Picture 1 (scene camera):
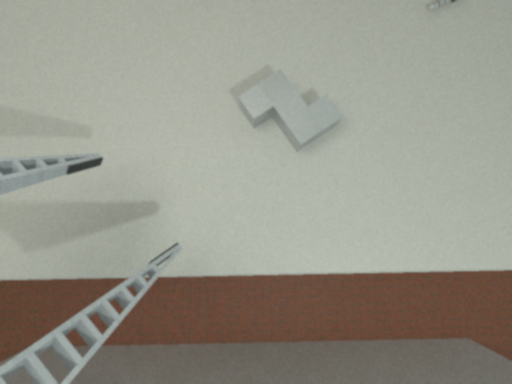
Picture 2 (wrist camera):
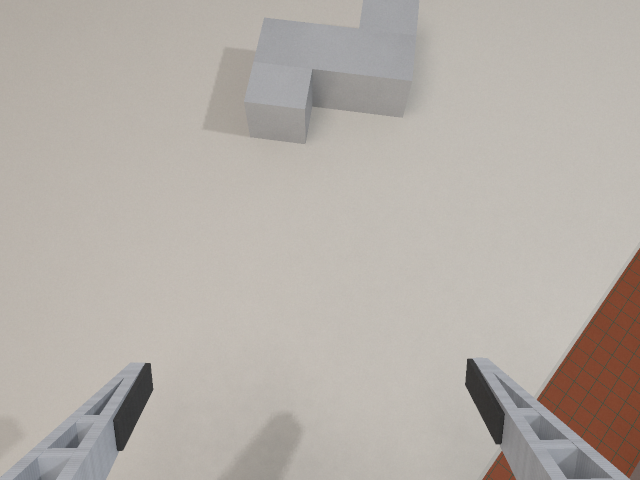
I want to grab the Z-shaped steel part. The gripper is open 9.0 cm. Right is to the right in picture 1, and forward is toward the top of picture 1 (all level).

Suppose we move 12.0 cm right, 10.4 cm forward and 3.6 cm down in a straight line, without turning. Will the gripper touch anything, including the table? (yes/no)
no
